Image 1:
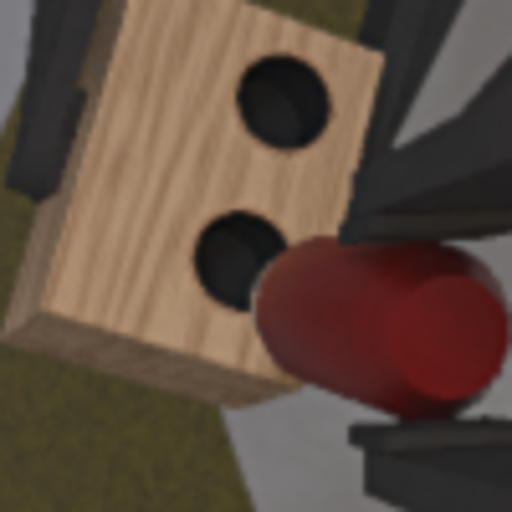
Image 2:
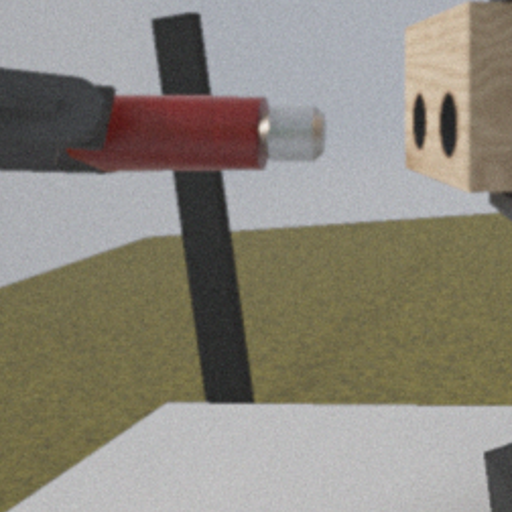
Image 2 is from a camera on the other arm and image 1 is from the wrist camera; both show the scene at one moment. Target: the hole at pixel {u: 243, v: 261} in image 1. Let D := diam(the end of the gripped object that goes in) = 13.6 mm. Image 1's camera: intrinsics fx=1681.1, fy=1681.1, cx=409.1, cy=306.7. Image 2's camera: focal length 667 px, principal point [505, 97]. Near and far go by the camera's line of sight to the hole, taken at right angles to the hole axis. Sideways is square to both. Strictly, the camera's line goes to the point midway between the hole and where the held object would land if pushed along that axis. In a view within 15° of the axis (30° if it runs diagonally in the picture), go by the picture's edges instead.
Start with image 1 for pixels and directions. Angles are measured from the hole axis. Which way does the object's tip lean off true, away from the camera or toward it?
Away

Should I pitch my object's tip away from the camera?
No.

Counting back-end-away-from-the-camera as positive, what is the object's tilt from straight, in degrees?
-9 degrees

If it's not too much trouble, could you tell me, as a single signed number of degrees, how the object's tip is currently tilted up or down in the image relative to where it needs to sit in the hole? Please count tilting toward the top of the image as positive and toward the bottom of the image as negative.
+9°

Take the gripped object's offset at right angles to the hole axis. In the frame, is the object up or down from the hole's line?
It's down from the line in the frame.

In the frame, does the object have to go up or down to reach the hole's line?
It has to go up in the frame.
